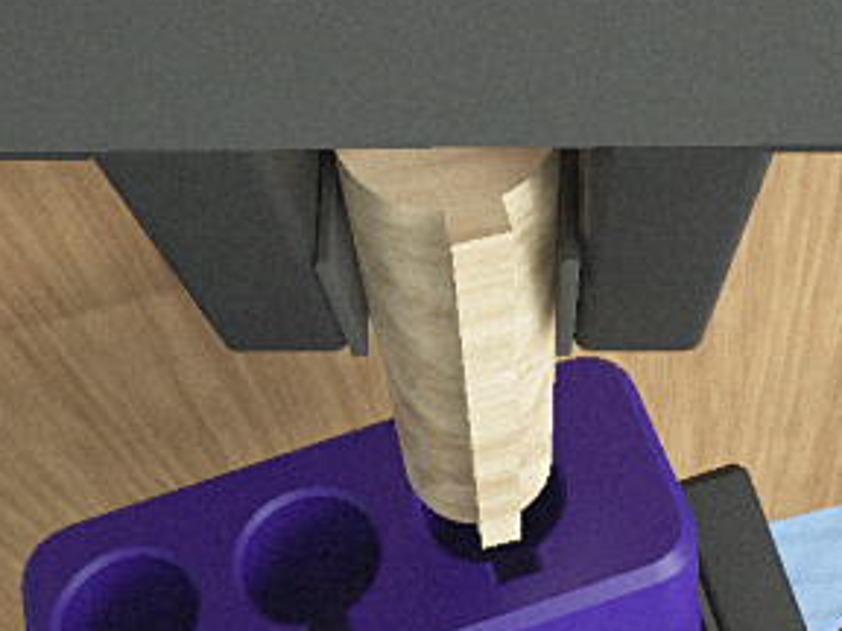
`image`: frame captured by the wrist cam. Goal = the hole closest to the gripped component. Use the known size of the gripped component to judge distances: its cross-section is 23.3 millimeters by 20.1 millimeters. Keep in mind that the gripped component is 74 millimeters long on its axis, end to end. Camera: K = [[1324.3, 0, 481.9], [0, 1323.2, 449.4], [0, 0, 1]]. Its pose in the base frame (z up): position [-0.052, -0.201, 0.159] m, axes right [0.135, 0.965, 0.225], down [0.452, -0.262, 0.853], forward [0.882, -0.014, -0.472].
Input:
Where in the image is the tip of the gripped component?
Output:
(477, 454)
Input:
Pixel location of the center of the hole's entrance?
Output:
(489, 493)
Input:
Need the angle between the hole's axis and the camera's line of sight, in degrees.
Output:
30.7 degrees
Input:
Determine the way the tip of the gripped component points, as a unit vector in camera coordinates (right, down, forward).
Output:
[0.04, 0.40, 0.91]
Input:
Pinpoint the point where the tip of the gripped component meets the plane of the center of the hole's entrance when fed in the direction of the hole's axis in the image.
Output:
(489, 493)
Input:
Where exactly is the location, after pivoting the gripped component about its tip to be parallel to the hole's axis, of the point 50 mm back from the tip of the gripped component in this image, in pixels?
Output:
(403, 210)
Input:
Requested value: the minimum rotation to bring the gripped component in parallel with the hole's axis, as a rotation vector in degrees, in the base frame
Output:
[0, -9, 5]
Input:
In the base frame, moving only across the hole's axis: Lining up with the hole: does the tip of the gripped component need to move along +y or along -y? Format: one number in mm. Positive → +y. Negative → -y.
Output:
0.0
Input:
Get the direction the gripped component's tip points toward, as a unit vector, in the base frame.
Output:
[0.99, -0.08, -0.08]
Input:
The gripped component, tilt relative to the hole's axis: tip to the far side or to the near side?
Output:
far side
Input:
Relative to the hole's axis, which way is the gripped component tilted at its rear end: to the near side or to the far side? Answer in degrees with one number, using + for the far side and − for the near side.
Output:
-9.2
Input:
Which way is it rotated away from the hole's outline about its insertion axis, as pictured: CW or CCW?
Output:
CW
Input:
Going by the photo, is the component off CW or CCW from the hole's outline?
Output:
It's off 3.0° CW.
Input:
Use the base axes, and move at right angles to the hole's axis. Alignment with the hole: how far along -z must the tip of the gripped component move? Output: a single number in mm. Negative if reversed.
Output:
-0.2
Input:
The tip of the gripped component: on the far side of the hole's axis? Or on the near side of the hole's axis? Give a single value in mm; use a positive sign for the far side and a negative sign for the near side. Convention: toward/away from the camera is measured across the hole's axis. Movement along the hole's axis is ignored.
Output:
0.2
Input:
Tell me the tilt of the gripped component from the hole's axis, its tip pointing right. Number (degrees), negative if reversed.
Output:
-4.5
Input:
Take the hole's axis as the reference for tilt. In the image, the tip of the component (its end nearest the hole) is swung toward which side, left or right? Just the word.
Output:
left
